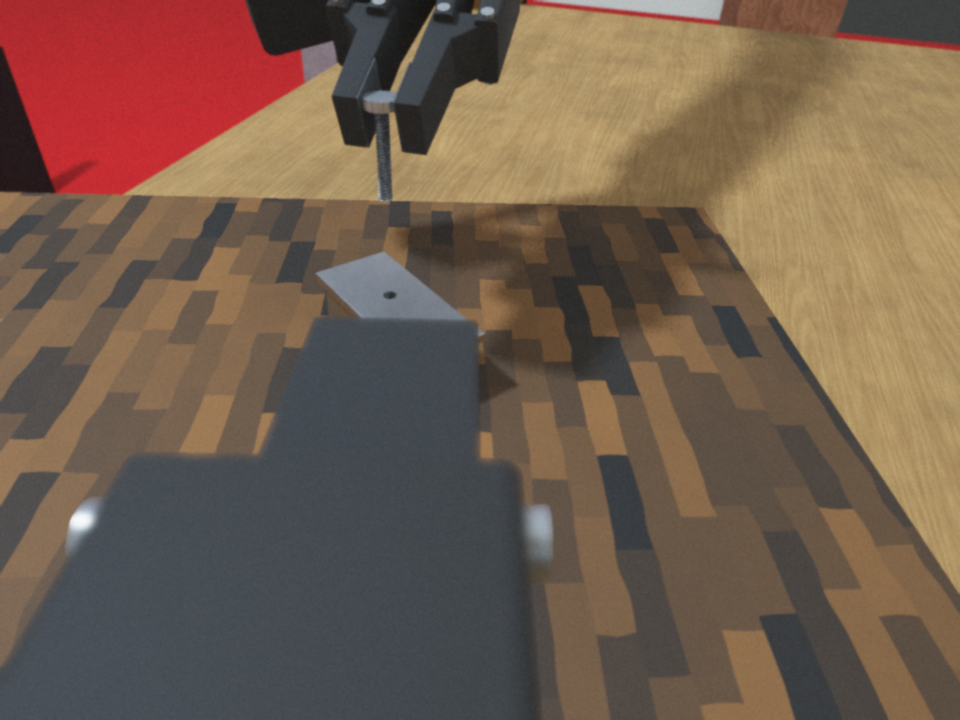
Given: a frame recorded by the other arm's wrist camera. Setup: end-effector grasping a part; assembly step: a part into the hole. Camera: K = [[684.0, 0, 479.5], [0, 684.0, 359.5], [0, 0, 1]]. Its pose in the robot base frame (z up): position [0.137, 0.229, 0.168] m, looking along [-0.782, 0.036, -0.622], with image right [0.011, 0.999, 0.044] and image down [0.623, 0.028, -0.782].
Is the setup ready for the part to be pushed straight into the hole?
Yes. It's lined up and straight, so push it straight in.
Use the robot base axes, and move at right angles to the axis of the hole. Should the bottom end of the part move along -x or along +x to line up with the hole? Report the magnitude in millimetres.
0 mm
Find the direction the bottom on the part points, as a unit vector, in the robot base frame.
[0.00, 0.00, -1.00]
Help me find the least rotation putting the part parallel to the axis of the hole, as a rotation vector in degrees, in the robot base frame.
[0, 0, 0]
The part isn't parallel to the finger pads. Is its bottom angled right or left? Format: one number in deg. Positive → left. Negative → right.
0
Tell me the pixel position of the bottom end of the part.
(385, 199)
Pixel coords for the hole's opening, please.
(390, 295)
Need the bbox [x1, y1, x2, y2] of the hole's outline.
[383, 291, 396, 298]
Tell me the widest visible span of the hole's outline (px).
14 px
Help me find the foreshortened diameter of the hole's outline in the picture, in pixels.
8 px
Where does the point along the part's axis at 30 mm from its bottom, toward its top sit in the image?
(381, 112)
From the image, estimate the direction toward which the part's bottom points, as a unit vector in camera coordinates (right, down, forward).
[-0.04, 0.78, 0.62]
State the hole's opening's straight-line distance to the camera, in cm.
26.7 cm
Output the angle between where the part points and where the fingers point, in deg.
68°
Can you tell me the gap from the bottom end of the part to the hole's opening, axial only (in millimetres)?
40 mm
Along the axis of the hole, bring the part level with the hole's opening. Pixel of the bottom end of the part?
(389, 295)
